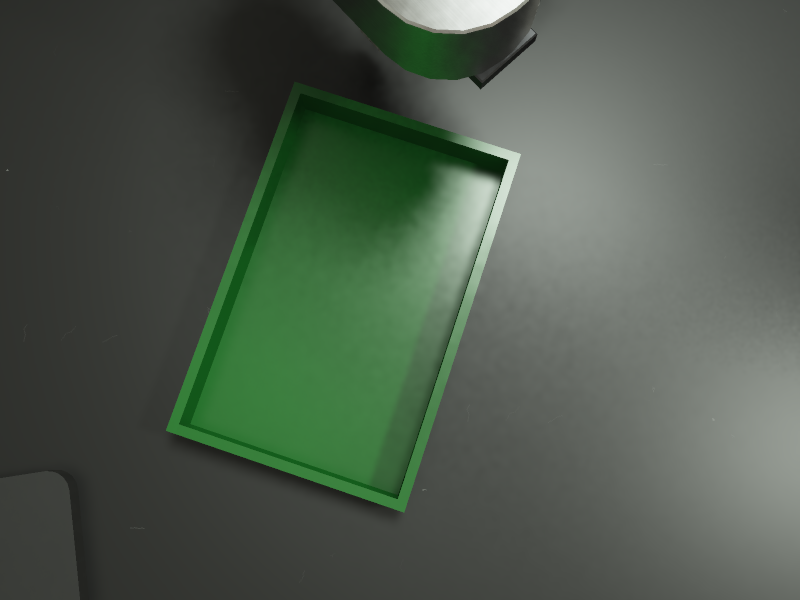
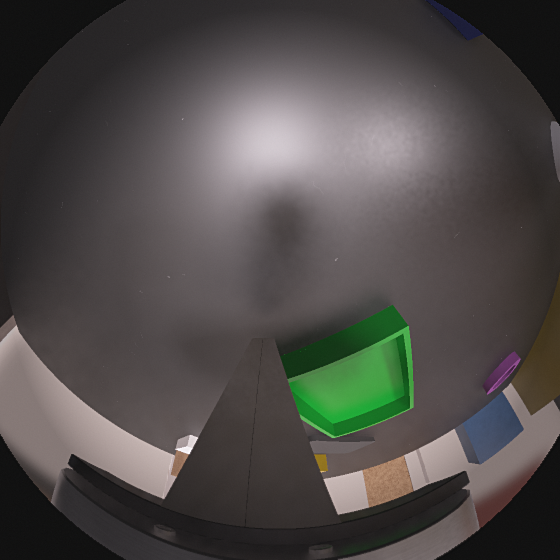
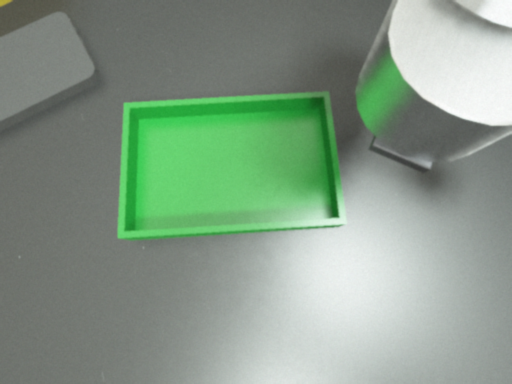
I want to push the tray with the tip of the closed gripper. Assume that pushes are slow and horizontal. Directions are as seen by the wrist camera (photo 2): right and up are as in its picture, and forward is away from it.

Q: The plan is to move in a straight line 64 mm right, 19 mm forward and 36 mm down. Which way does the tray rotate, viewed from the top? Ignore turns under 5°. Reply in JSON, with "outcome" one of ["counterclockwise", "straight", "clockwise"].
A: {"outcome": "clockwise"}

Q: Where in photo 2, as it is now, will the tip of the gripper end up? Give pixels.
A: [358, 377]

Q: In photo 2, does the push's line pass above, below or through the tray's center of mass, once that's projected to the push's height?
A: Above it
